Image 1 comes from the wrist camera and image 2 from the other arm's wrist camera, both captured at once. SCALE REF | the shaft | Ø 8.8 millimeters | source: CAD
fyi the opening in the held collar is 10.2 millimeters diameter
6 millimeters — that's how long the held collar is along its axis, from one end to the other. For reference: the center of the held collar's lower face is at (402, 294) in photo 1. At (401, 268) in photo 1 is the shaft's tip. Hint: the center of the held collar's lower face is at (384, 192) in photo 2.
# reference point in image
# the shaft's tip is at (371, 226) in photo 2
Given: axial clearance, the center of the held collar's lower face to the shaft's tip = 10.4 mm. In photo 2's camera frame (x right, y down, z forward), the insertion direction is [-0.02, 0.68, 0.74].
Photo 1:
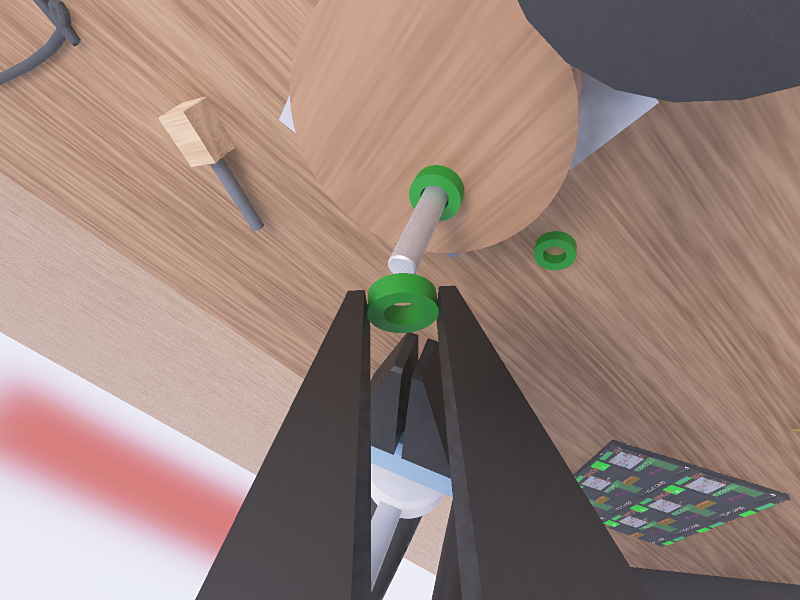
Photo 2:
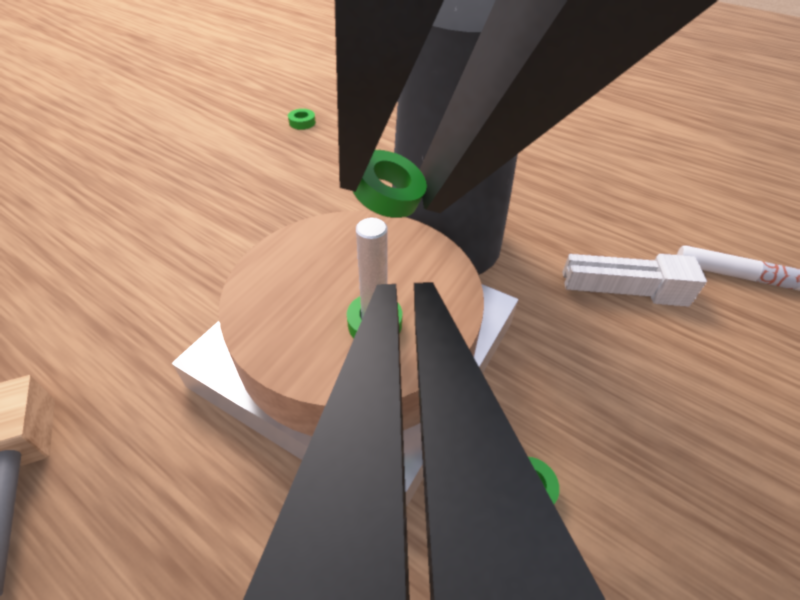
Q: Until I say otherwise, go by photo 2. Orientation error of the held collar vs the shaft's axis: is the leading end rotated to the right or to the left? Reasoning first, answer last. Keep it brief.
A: Leading end at (384, 192)
10 mm back along its center line: (397, 163)
If it were straight, that would be at (383, 159)
The difference has a component of 14.1 px to the right
At about 4.06 px/mm, that's 14.1 / 4.06 = 3.5 mm
Its tail end leans asin(3.5 / 10) = 20° that way, so its leading end points to the left
=> left
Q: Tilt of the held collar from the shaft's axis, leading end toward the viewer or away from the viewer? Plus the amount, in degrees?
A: 5° away
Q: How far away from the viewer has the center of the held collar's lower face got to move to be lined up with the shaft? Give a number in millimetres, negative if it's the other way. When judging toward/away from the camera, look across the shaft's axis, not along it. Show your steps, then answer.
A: Photo 2: leading end at (384, 192), shaft at (371, 226)
Photo 1: leading end at (402, 294), shaft at (401, 268)
Let g be the gap along the axis, d the offset away from photo 2's camera, and s the offset to the right in photo 2
s ≈ 3.6 mm
In photo 2 it looks 8.7 mm out along the axis: 0.78 g + 0.63 d - 0.01 s = 8.7
In photo 1 it looks 6.3 mm out along the axis: 0.73 g - 0.66 d - 0.19 s = 6.3
Solving: g = 10.4 mm, d = 1.0 mm
=> -1.0
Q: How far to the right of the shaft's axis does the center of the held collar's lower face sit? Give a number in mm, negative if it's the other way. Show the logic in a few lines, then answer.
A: Leading end at (384, 192), shaft at (371, 226)
Gap along the axis ≈ 10.4 mm
Pushed straight on, it lands at (384, 224)
Its miss has a component of 12.9 px to the right
Scale that way ≈ 3.62 px/mm
Offset = 12.9 / 3.62 = 3.6 mm
=> 3.6
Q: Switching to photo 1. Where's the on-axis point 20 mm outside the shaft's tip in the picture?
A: (377, 319)
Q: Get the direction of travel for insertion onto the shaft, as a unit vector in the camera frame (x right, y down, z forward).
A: [0.31, -0.71, 0.63]
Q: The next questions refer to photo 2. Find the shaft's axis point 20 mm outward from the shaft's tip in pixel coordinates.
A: (369, 162)
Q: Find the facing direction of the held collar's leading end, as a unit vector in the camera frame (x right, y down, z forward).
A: [-0.37, 0.58, 0.73]
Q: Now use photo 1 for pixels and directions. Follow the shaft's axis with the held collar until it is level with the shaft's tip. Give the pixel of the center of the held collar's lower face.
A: (413, 268)
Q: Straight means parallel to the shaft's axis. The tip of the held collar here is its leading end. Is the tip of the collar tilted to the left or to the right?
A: The tip is tilted to the left.
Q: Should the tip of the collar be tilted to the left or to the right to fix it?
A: The tip should be tilted to the right.
